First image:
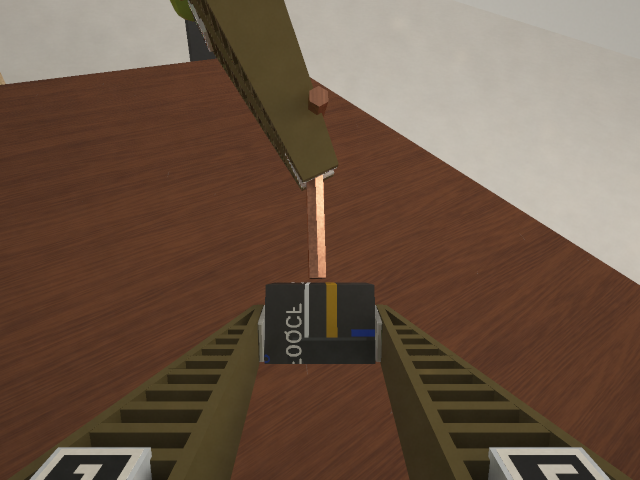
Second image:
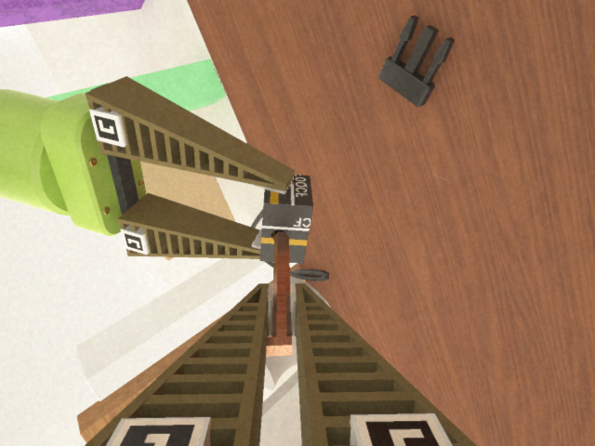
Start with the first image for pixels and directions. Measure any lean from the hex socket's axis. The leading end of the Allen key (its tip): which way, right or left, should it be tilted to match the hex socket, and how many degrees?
Left, 2°
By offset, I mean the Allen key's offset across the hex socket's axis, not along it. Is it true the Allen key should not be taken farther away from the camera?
Yes
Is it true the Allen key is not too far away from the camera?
No
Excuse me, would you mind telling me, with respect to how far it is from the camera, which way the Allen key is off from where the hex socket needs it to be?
Too far from the camera
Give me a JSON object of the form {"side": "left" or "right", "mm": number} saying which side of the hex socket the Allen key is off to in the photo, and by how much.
{"side": "left", "mm": 1.5}
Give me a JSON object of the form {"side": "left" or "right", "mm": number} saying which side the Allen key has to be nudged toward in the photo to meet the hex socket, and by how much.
{"side": "right", "mm": 1.5}
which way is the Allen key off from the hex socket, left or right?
left
